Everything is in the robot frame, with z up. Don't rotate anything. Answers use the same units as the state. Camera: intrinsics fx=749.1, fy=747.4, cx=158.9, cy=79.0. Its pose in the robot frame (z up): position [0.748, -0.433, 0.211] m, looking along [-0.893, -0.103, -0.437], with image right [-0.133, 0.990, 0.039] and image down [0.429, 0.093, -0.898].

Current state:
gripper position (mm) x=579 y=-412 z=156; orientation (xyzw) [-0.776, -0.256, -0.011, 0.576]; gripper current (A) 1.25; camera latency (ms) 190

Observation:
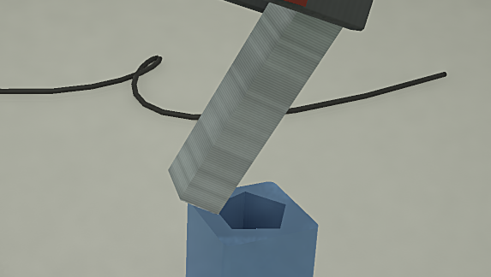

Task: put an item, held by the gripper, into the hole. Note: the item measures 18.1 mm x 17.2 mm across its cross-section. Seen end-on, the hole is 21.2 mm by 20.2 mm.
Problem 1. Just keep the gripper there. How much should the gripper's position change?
x=0 y=0 z=0
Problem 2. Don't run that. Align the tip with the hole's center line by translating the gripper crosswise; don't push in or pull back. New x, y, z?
x=570 y=-397 z=156
